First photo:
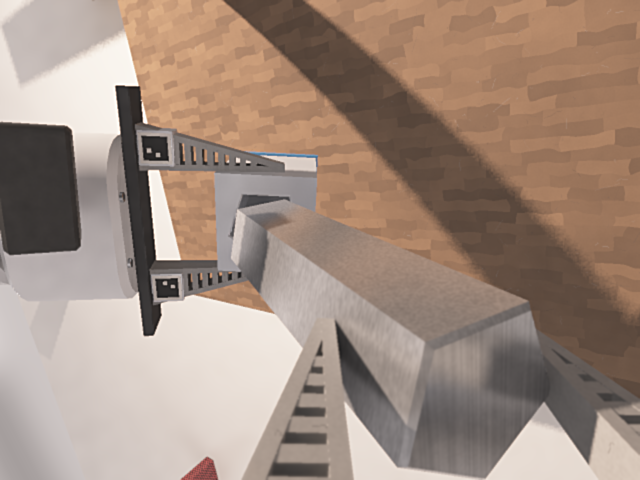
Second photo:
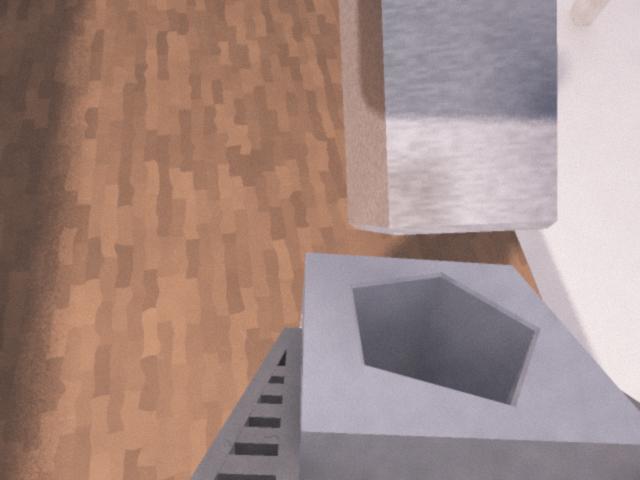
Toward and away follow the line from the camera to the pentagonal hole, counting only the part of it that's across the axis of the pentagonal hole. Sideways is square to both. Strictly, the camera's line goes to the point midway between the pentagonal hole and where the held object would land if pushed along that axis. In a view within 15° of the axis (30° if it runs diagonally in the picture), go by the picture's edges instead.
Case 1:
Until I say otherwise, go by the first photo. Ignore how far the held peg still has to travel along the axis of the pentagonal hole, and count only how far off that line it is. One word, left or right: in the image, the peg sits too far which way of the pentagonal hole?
right

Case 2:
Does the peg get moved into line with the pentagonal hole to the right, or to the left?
left

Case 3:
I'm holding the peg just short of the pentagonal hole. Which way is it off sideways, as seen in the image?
Right.

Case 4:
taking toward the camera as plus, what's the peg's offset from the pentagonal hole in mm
+2.3 mm

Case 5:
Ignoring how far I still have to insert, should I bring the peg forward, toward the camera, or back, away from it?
I should bring it back.

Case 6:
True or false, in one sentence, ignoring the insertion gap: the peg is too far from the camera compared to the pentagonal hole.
False, it is not too far from the camera.

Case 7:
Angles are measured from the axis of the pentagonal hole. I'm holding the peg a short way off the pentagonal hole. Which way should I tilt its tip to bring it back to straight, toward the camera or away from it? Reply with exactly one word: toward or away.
toward

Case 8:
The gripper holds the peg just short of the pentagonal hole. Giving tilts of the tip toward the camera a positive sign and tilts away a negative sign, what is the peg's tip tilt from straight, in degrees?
-13°

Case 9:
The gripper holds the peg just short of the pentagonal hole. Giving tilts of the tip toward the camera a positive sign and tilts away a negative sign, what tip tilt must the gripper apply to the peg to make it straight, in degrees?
+13°

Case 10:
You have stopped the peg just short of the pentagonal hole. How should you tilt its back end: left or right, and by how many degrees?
Left, 19°

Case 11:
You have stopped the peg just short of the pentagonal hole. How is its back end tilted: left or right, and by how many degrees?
Right, 19°

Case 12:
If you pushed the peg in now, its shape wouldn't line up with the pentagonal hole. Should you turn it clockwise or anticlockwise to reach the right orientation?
Turn it clockwise.

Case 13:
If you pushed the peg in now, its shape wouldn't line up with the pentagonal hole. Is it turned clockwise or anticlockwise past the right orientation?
It's turned anticlockwise past it.
